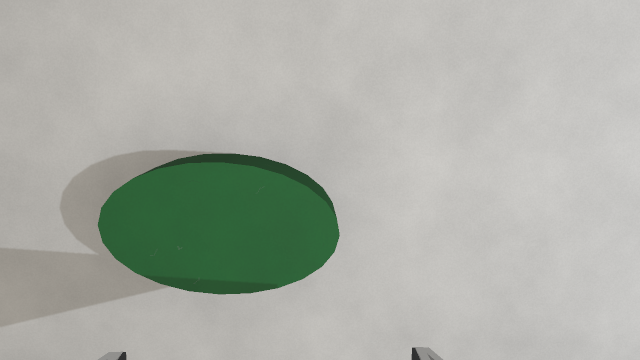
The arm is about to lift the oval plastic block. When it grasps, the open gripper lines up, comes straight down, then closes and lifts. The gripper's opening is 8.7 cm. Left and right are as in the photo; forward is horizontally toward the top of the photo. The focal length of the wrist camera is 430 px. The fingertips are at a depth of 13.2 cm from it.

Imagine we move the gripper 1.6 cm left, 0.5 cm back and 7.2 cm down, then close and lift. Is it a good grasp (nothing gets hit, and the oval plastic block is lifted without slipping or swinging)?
No.
